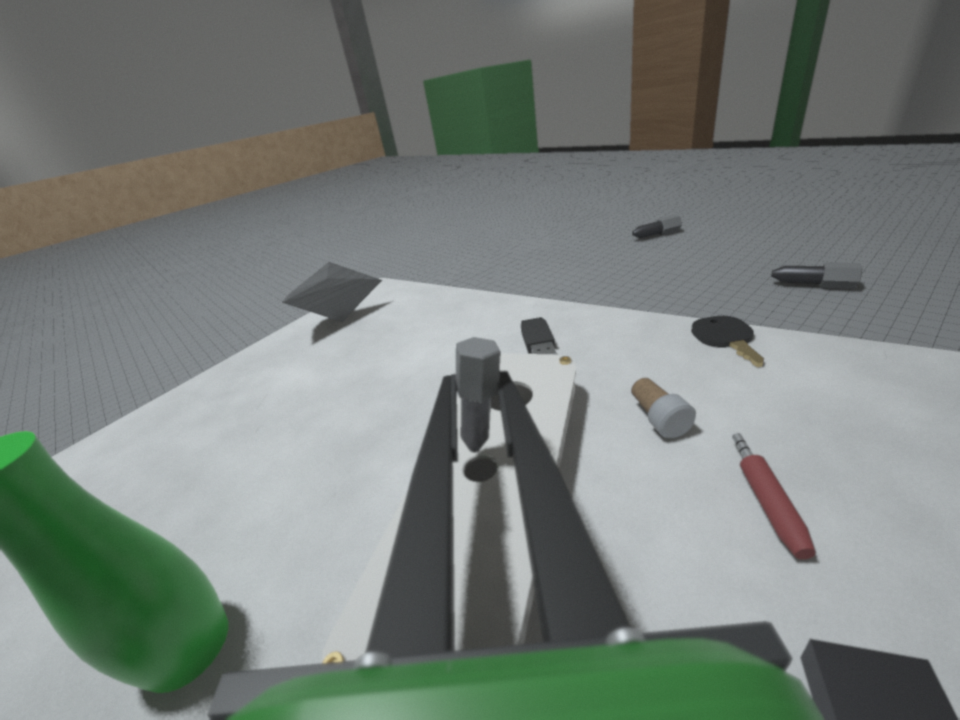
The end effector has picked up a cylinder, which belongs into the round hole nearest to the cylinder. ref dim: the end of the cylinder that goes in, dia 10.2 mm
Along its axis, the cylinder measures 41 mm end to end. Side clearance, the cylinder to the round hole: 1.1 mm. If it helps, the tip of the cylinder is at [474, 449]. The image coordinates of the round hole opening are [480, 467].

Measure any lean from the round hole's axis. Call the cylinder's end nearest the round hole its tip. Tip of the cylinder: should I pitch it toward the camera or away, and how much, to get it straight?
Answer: Away, 2°
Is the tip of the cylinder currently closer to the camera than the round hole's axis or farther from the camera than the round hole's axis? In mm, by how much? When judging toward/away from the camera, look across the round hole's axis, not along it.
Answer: farther, 4.3 mm
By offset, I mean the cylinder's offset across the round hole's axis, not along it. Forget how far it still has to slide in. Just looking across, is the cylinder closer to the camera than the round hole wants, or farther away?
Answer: farther away
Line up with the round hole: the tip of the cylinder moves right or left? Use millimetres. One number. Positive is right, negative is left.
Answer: 0.6
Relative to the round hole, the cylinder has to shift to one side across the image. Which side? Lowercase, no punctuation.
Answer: right
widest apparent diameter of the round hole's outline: 35 px
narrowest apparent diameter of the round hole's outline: 26 px
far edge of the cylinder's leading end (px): [473, 445]
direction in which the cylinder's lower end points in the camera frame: [-0.04, 0.88, 0.48]
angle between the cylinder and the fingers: 94°
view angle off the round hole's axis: 44°
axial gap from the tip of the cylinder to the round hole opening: 5.2 mm
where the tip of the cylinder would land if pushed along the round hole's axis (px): [476, 459]
